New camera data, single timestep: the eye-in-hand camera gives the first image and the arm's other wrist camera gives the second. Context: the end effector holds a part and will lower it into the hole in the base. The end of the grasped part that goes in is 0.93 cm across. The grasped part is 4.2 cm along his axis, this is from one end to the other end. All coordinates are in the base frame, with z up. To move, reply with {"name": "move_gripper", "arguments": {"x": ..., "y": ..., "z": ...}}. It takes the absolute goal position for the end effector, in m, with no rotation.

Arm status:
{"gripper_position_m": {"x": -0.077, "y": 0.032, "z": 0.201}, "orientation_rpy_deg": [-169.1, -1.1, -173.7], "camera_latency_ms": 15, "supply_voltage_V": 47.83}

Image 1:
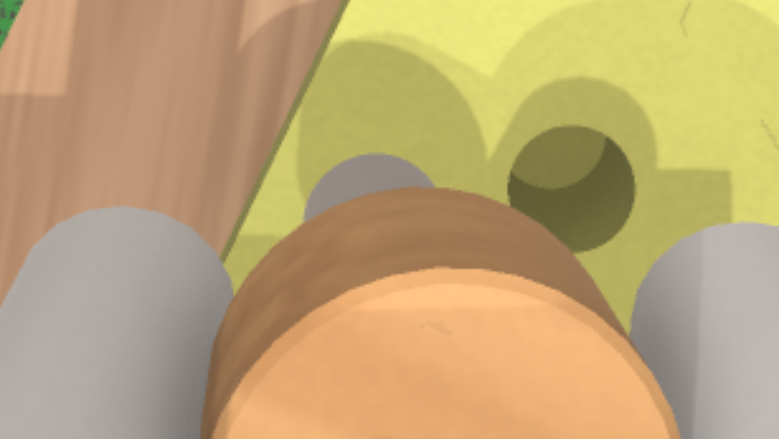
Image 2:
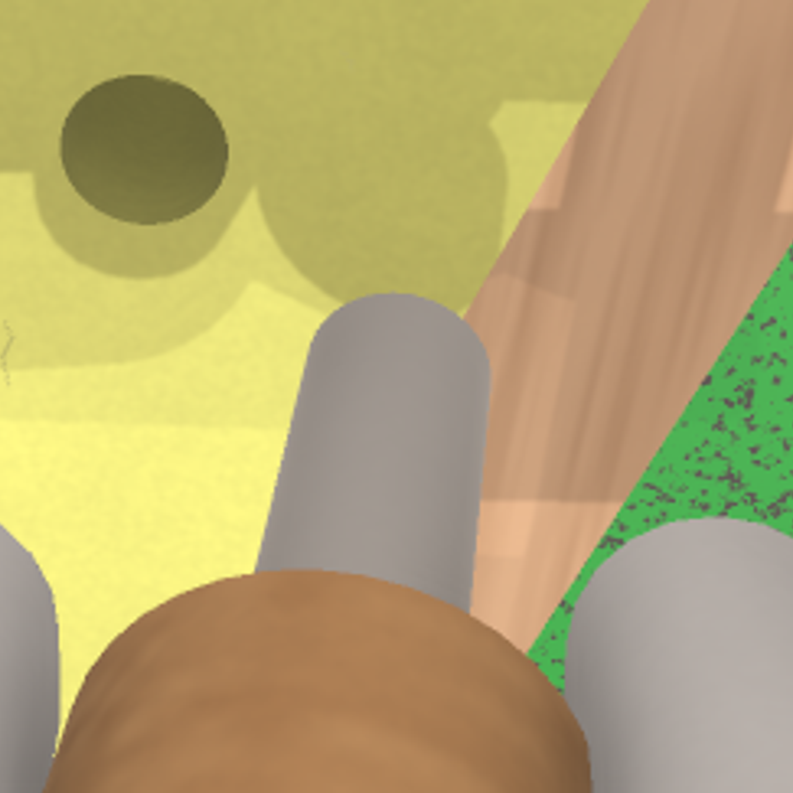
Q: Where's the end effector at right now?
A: {"x": -0.077, "y": 0.032, "z": 0.201}
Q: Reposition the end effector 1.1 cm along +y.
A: {"name": "move_gripper", "arguments": {"x": -0.077, "y": 0.043, "z": 0.201}}
